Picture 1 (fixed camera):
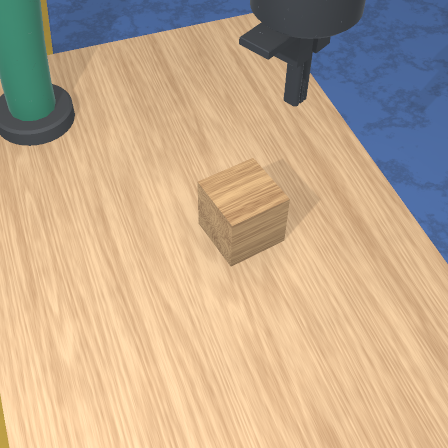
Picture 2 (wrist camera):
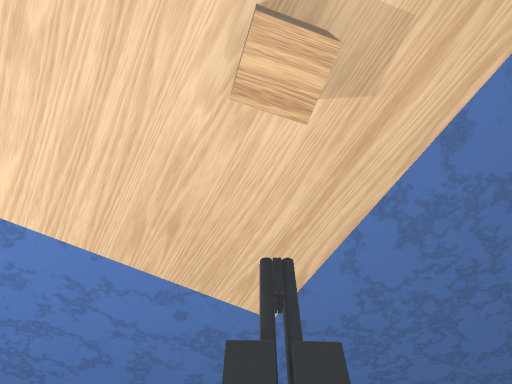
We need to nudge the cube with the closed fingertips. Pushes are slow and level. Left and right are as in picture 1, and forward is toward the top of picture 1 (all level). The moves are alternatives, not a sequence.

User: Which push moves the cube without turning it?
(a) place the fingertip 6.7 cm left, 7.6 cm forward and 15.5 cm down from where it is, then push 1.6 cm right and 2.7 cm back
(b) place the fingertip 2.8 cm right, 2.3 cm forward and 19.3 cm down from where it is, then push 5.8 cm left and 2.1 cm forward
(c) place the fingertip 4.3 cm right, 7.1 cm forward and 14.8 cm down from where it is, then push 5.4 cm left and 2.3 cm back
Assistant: (c)
